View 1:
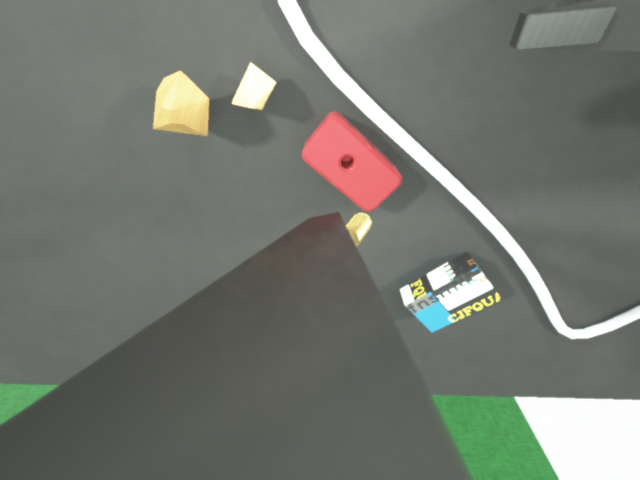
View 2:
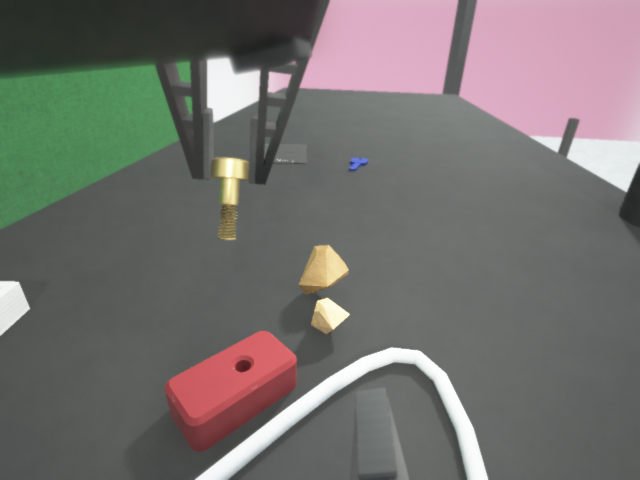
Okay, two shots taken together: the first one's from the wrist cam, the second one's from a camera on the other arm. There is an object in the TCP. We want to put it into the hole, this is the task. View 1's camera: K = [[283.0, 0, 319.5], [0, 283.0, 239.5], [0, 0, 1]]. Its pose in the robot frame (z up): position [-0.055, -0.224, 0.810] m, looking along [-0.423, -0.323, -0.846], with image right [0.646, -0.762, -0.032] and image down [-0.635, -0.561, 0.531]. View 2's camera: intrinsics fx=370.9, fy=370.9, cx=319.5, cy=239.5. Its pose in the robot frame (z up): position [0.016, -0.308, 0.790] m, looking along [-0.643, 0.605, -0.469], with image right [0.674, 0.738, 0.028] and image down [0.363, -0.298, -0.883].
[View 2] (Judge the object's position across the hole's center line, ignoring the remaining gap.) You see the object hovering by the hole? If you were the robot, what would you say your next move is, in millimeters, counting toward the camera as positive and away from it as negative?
-1 mm
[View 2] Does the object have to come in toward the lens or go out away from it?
out
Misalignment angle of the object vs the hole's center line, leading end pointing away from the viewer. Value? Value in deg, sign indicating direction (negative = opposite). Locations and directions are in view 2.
-22.6
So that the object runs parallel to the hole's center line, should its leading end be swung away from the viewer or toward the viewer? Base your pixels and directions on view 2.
away
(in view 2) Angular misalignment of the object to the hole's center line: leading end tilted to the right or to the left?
left
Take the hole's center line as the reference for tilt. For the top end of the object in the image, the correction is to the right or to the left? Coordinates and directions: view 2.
left
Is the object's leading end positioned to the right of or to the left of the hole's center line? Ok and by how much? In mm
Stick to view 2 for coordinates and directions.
1 mm left
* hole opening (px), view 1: (347, 163)
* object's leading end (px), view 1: (362, 221)
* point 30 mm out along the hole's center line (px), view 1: (351, 187)
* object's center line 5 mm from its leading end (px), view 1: (356, 228)
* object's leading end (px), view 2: (226, 239)
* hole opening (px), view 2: (242, 363)
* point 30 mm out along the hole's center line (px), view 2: (236, 301)
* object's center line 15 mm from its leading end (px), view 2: (229, 191)
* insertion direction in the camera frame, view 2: [-0.03, 0.88, 0.47]
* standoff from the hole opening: 56 mm
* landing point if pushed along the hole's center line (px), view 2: (239, 366)
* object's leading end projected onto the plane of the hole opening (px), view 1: (351, 164)
